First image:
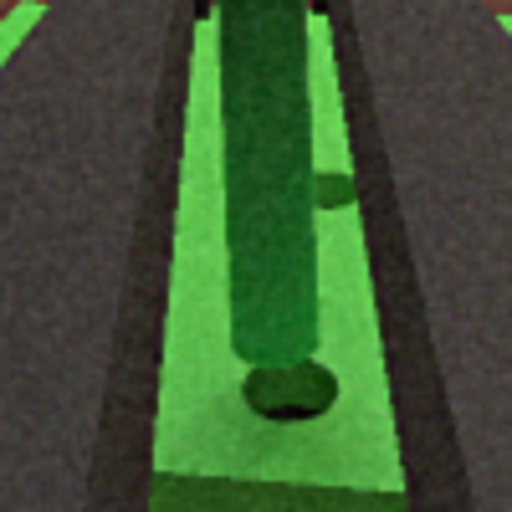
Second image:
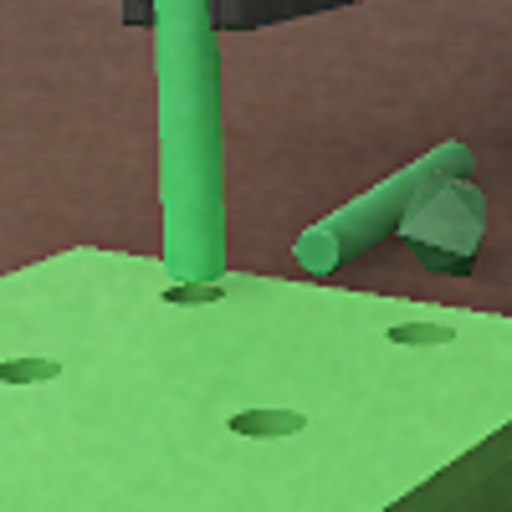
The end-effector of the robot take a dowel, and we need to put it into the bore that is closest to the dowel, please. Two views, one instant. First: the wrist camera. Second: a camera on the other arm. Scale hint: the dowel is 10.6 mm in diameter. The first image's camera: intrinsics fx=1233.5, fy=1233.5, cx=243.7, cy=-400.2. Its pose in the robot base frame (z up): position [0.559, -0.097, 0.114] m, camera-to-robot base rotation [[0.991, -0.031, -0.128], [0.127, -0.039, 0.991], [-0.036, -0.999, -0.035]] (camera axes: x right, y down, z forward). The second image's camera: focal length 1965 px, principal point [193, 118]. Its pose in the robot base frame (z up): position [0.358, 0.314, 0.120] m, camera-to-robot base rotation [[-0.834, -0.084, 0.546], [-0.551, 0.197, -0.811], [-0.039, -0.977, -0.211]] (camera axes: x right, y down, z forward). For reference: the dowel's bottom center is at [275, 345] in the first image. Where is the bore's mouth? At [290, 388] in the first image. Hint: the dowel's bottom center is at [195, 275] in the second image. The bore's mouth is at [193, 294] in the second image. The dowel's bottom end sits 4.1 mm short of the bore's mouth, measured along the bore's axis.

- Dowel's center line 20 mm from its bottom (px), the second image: [191, 163]
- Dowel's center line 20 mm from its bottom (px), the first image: [268, 177]
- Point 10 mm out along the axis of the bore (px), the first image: [287, 304]
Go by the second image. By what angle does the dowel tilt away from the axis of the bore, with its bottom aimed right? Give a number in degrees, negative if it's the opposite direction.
-0.2
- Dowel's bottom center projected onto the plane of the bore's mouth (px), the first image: [276, 379]
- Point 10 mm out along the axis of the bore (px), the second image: [191, 239]
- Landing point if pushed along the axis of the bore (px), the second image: [196, 297]
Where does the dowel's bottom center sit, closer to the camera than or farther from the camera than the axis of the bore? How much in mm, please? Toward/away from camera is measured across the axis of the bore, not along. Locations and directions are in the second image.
2 mm closer
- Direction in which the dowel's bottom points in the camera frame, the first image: [0.04, 1.00, 0.04]
